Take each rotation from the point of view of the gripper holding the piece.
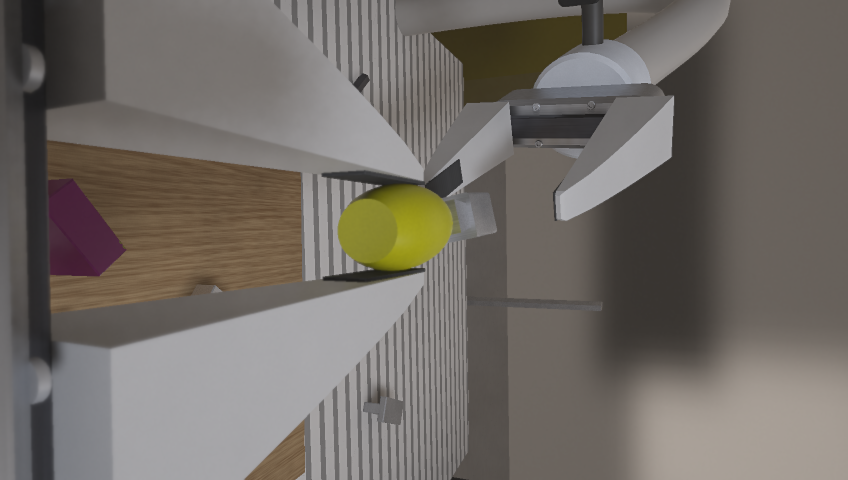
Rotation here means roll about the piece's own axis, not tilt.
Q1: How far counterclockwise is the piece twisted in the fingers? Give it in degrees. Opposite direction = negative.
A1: 11
